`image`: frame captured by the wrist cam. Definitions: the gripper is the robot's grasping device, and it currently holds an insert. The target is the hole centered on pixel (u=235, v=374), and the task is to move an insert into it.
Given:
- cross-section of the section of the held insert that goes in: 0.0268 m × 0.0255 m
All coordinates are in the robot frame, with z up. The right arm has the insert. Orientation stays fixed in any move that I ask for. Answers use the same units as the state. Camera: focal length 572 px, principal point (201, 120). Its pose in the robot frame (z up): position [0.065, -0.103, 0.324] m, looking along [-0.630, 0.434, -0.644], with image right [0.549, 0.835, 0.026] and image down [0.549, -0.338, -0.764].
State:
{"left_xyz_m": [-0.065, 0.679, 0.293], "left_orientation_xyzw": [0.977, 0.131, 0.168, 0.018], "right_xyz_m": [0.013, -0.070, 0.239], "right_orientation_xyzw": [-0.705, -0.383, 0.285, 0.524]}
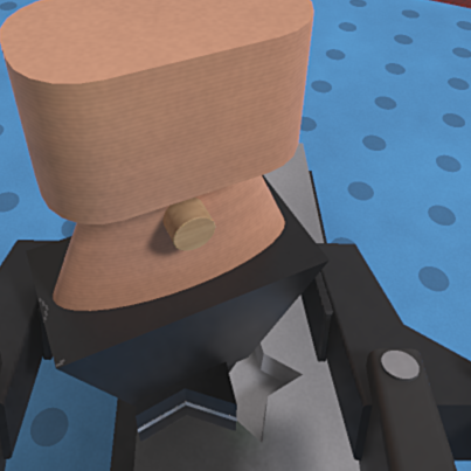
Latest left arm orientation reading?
[0.977, 0.131, 0.168, 0.018]

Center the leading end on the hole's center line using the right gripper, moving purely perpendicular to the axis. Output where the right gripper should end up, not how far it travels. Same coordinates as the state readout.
[0.014, -0.057, 0.239]
